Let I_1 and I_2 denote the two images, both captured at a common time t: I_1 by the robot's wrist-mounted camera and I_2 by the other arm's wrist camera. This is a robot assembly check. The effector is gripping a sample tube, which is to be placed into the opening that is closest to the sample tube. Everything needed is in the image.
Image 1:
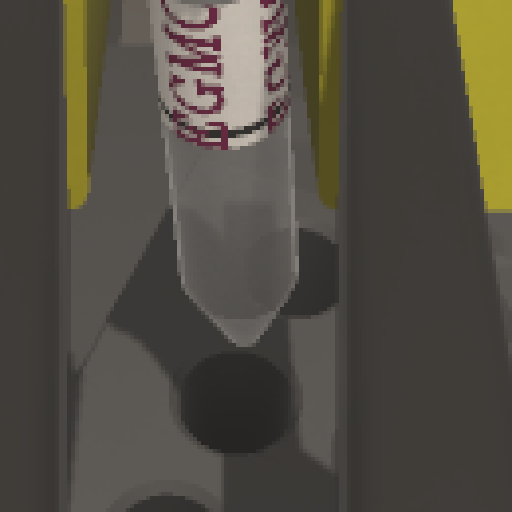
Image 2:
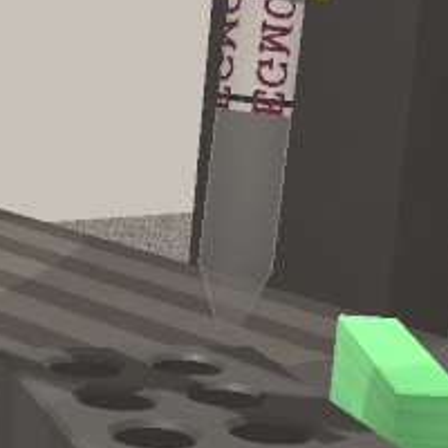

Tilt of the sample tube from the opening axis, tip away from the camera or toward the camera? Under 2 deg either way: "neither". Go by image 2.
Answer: toward
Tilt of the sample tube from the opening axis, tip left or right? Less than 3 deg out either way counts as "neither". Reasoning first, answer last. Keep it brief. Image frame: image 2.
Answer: Tip at (227, 331)
50 mm back along its center line: (258, 76)
If it were straight, that would be at (251, 75)
The difference has a component of 6.5 px right
At about 5.22 px/mm, that's 6.5 / 5.22 = 1.2 mm
Its rear end leans asin(1.2 / 50) = 1° that way, so its tip points left
So: neither
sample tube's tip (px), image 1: (245, 334)
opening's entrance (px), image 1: (236, 396)
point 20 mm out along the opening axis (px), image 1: (237, 295)
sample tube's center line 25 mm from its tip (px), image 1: (233, 203)
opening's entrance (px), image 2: (225, 394)
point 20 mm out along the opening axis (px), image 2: (235, 294)
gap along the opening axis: 12.7 mm
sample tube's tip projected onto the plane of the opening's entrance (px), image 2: (221, 395)
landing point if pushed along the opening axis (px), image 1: (243, 396)
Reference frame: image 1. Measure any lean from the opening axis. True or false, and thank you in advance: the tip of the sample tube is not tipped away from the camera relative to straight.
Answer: False
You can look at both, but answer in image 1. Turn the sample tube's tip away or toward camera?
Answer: toward
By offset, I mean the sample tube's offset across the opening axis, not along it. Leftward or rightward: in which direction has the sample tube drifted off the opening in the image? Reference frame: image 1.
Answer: Rightward
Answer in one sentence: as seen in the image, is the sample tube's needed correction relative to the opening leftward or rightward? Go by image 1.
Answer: Its needed correction is leftward.
